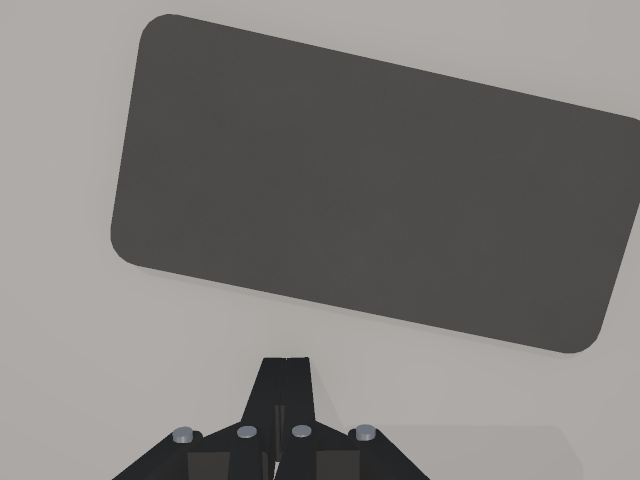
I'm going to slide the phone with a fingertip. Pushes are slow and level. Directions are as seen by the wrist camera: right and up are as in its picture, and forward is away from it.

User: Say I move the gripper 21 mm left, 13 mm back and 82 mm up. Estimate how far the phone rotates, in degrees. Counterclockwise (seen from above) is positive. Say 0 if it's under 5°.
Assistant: -33
